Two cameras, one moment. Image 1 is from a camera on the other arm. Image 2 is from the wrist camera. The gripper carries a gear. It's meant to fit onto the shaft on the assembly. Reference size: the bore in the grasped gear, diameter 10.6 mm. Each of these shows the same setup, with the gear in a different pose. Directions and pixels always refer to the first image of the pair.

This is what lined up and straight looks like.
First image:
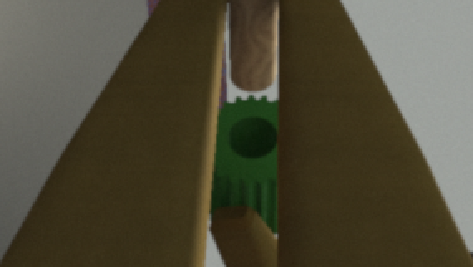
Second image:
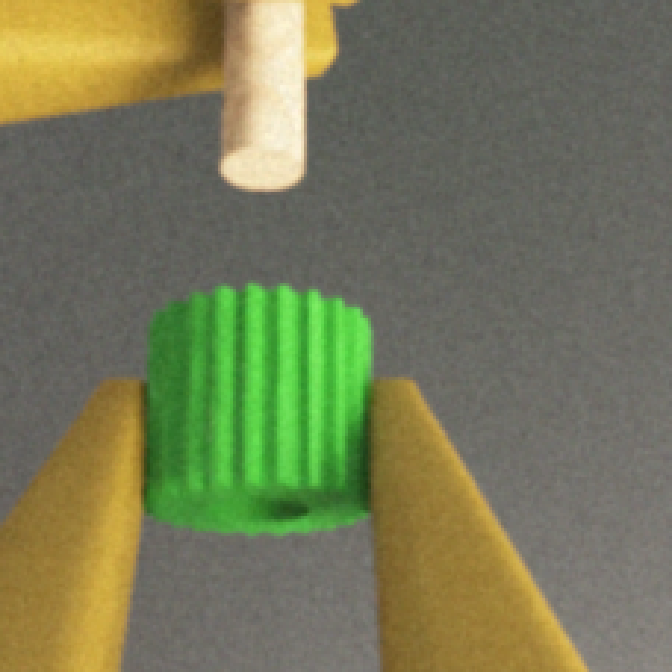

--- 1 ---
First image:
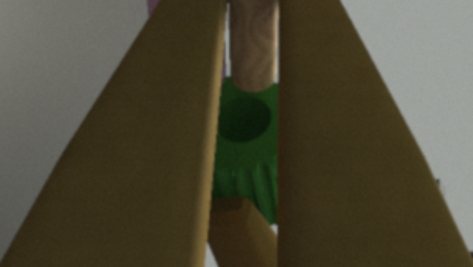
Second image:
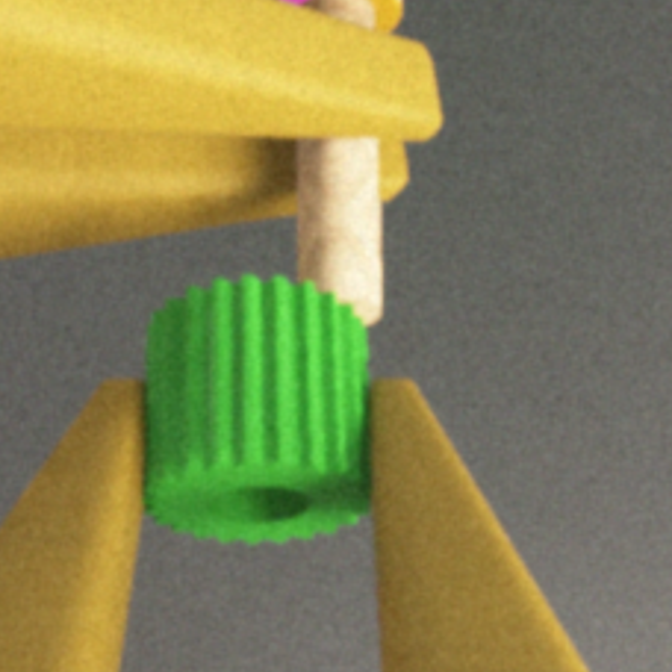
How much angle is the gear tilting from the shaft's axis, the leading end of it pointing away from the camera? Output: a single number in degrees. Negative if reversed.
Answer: 0
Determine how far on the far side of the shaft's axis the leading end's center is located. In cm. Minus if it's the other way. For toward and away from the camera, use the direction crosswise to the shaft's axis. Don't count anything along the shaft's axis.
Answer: -0.86
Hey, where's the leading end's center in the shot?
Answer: (243, 118)
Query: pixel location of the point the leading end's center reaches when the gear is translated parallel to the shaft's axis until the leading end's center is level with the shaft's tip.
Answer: (243, 109)

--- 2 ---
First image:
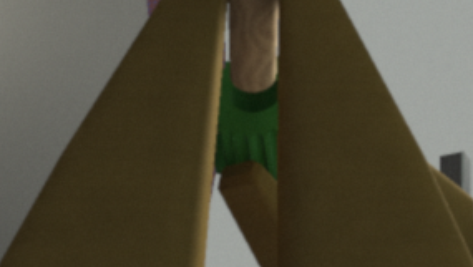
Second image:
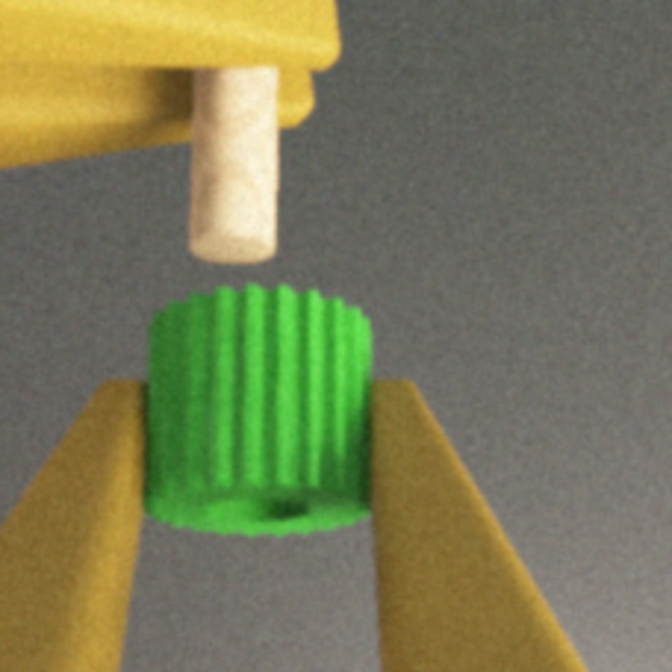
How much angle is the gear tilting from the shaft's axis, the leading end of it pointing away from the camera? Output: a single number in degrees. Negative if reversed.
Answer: 1
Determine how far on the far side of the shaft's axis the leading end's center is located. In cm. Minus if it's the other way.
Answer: 0.31
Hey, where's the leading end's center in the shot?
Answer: (255, 92)
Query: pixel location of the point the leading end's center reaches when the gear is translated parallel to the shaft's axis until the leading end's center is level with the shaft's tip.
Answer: (255, 62)

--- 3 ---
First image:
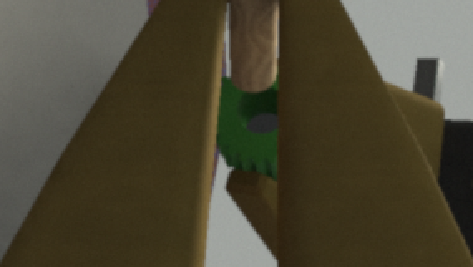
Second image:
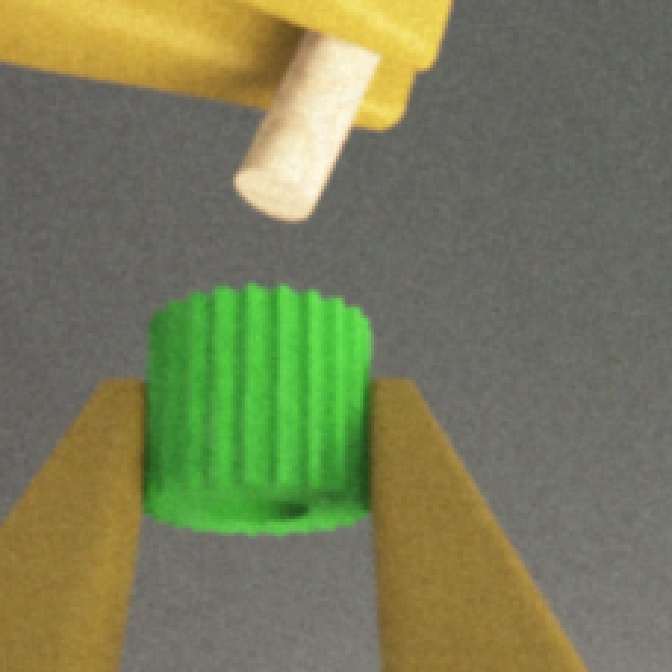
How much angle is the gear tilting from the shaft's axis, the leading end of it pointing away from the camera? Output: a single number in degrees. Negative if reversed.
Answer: -22
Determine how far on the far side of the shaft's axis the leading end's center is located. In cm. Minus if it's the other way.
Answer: 0.47
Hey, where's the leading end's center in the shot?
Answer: (261, 109)
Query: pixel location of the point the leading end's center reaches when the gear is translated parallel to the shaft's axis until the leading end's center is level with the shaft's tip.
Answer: (262, 56)

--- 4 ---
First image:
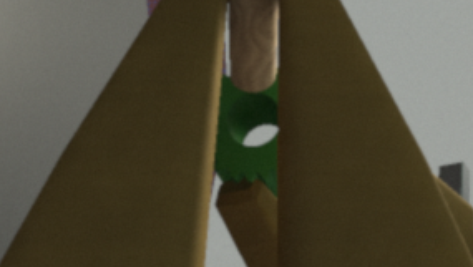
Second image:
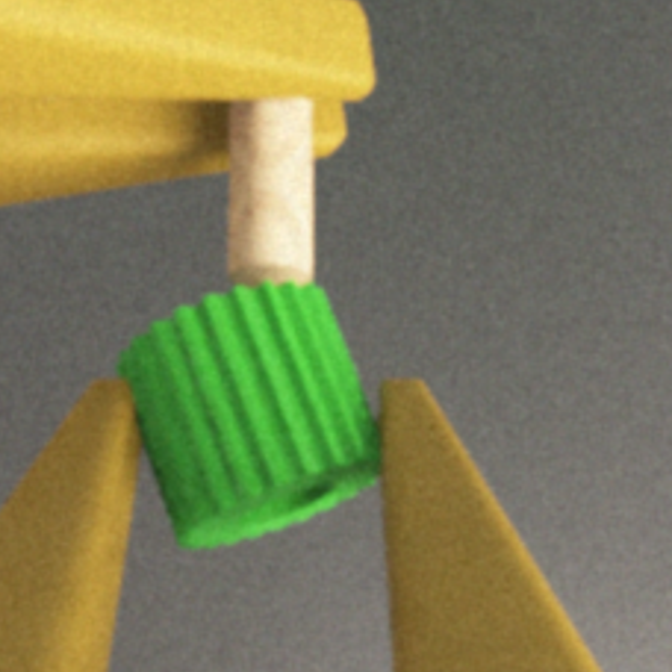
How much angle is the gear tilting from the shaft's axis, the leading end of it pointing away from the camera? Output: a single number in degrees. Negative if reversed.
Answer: -19
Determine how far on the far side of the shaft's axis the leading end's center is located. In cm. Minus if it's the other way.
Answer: -0.52
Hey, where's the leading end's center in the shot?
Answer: (253, 118)
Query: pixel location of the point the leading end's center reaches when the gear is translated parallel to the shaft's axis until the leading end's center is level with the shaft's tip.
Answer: (253, 95)
